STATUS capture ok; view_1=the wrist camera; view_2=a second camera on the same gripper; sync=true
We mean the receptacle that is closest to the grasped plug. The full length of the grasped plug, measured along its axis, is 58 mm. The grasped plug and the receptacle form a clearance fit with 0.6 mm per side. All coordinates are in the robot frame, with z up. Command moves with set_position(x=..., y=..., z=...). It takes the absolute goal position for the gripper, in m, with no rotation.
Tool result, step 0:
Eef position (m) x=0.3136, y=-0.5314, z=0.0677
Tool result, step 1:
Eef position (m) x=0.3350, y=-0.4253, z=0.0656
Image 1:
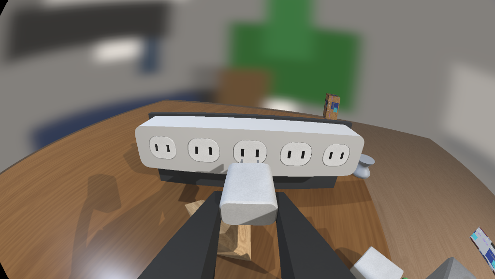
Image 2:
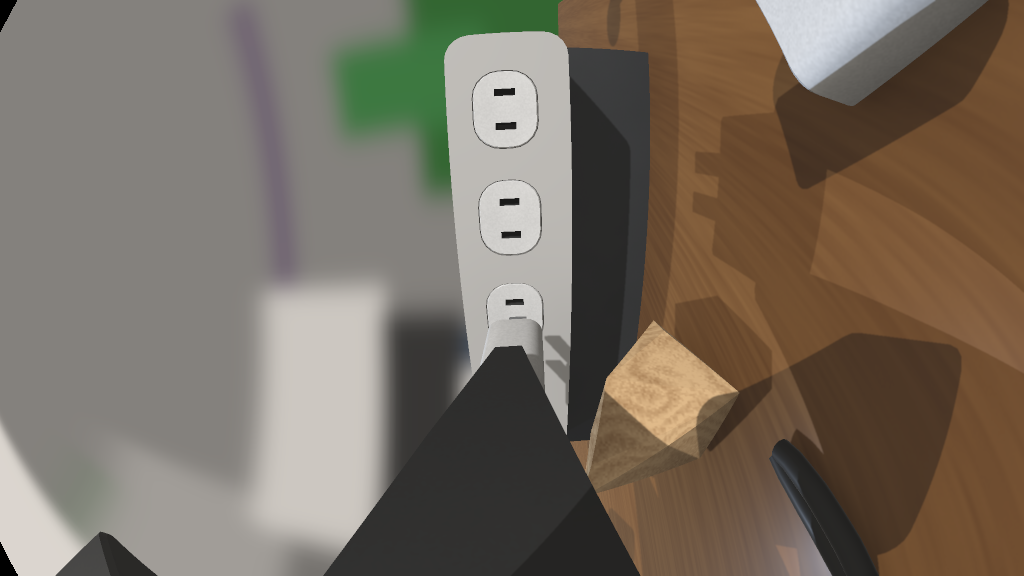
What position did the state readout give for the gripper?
x=0.3350, y=-0.4253, z=0.0656

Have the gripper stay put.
set_position(x=0.3350, y=-0.4253, z=0.0656)

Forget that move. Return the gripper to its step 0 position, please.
set_position(x=0.3136, y=-0.5314, z=0.0677)
